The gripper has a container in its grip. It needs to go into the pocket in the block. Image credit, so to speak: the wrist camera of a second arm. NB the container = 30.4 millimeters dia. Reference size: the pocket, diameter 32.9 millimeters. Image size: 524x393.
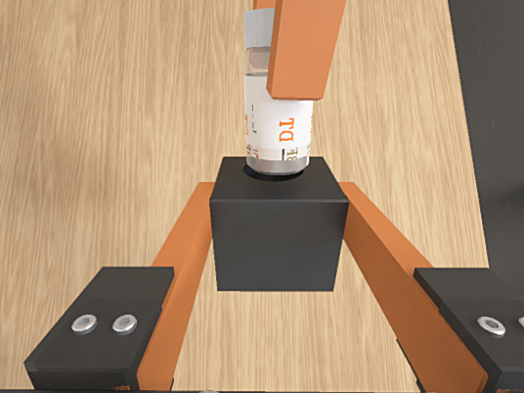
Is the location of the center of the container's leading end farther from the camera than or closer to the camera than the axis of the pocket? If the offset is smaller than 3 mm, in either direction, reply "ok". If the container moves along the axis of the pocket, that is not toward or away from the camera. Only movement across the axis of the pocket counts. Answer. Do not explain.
Closer

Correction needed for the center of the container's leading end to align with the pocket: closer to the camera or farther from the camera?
Farther

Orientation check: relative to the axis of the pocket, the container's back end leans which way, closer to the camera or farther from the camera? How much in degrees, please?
1° farther

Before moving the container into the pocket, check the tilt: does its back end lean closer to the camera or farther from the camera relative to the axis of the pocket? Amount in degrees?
1° farther

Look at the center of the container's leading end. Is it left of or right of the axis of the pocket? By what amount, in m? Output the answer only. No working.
0.0022 m right

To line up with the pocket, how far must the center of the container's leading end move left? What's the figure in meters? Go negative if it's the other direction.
0.0022

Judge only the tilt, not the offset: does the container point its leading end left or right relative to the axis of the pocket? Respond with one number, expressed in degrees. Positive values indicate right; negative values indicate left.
1

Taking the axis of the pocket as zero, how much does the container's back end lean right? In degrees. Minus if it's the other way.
-1

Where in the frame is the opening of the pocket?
[273, 168]

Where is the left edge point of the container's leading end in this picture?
[251, 164]

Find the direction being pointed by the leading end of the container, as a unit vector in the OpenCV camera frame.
[0.03, 0.88, 0.47]

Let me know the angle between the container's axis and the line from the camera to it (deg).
69

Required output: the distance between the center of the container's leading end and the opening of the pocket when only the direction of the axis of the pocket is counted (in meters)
0.0065

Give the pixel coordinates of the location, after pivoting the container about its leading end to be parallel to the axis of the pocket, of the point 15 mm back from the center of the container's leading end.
[278, 135]

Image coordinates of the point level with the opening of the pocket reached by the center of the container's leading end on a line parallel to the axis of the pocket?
[277, 176]
